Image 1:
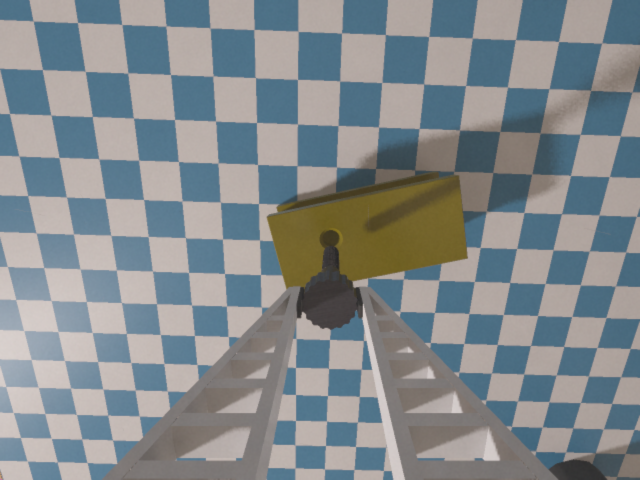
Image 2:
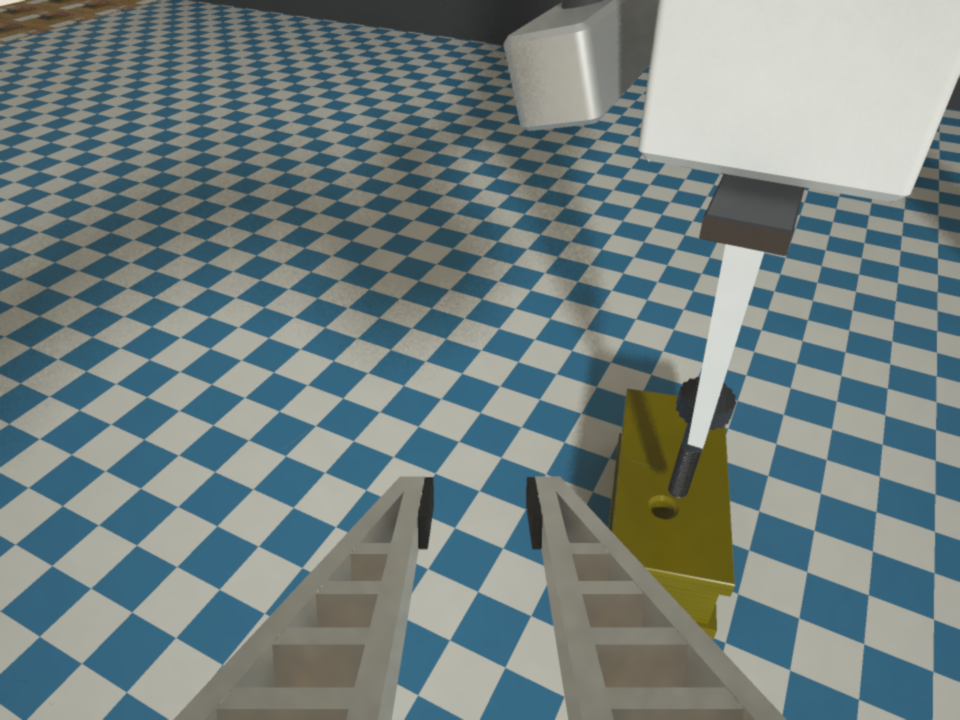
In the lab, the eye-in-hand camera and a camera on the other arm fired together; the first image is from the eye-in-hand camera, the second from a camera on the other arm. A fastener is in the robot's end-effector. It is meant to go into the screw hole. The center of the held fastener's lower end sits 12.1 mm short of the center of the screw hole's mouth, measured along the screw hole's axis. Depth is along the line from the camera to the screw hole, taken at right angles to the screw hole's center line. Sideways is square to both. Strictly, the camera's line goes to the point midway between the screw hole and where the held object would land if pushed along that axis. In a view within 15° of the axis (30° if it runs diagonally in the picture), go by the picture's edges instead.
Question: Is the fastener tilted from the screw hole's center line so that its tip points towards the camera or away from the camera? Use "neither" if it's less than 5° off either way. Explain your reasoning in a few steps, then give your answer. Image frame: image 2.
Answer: If it were straight, the fastener would be seen about 43° from end-on
It's seen about 42° from end-on
Its back end leans 43 - 42 = 1° towards the camera, so its tip points away from the camera
Final answer: neither
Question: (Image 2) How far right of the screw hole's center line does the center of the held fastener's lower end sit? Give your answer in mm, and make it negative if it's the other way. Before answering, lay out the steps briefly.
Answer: Tip at (677, 490), screw hole at (663, 507)
Gap along the axis ≈ 12.1 mm
Pushed straight in, it lands at (672, 510)
Its miss has a component of 9.6 px right
Scale that way ≈ 2.57 px/mm
Offset = 9.6 / 2.57 = 3.7 mm
Final answer: 3.7
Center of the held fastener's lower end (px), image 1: (331, 252)
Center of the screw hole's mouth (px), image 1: (331, 239)
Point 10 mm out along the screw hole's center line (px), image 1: (331, 244)
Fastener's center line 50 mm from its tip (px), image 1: (329, 302)
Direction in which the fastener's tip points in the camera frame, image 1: [0.01, -0.29, 0.96]
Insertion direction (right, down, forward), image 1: [0.00, -0.26, 0.97]
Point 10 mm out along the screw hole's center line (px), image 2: (667, 491)
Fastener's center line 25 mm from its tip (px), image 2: (691, 447)
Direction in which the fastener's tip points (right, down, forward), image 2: [-0.02, 0.76, 0.65]
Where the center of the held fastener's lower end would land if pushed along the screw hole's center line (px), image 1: (331, 245)
